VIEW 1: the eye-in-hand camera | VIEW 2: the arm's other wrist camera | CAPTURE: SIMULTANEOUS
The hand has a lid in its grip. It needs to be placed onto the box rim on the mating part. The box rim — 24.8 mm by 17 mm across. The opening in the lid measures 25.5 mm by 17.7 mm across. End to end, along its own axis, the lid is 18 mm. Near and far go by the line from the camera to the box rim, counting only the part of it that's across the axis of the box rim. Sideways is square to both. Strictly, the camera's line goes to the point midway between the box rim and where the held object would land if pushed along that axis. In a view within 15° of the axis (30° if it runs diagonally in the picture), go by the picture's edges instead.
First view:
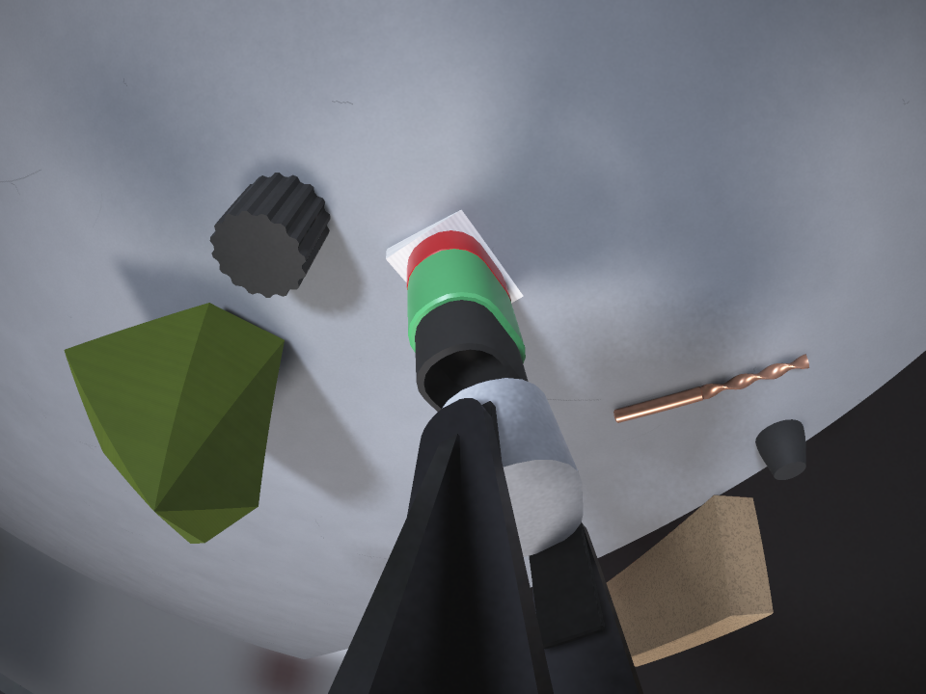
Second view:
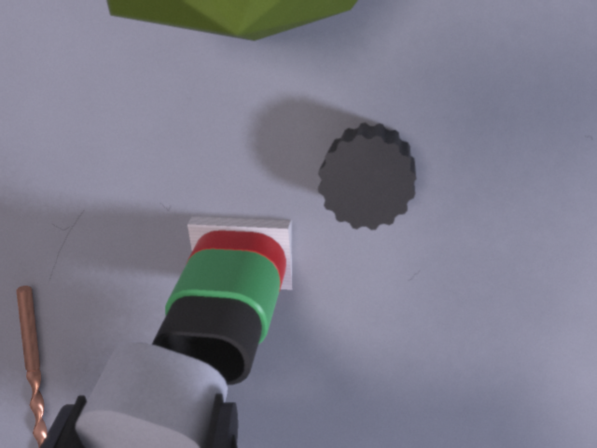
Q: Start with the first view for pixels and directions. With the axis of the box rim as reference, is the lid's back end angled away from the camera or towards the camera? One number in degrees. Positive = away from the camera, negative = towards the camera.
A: -1

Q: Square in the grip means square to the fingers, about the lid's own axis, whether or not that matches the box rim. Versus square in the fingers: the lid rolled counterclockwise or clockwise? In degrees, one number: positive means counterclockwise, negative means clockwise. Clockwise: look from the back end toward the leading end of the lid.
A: -21

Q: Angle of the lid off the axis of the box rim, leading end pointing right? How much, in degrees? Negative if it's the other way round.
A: -5

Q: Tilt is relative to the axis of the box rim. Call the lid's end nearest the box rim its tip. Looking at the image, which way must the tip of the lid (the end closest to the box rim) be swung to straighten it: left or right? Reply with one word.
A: right

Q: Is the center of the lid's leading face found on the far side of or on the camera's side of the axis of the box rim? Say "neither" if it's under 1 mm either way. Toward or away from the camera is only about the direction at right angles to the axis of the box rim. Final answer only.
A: far side

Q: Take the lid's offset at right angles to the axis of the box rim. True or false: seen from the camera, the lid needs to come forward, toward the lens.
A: True

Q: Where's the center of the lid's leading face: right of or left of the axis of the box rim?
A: right

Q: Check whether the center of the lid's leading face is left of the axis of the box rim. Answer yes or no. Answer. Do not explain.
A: no

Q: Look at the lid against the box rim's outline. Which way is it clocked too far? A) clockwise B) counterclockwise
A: A

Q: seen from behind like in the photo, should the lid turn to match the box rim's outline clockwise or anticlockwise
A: anticlockwise

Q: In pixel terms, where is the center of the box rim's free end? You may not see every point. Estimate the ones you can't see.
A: (476, 393)

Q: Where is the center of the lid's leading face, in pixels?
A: (496, 436)

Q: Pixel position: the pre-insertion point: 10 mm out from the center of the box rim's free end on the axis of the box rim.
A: (483, 433)

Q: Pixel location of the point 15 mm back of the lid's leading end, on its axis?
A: (516, 501)

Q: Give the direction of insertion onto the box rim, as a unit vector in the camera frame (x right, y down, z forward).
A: [-0.09, -0.62, 0.78]

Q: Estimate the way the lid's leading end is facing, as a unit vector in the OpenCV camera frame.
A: [-0.17, -0.59, 0.79]

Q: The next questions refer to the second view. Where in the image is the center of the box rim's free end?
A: (200, 359)

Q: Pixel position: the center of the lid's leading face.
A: (168, 377)

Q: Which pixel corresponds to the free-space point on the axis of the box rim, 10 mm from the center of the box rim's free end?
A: (188, 390)

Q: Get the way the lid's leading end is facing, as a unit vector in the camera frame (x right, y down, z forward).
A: [0.16, -0.60, 0.78]

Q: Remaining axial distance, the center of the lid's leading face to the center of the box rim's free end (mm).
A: 6.6 mm

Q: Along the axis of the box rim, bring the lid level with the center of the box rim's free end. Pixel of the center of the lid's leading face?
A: (177, 357)

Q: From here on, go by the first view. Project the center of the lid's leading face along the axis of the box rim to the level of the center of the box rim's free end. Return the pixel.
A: (492, 410)
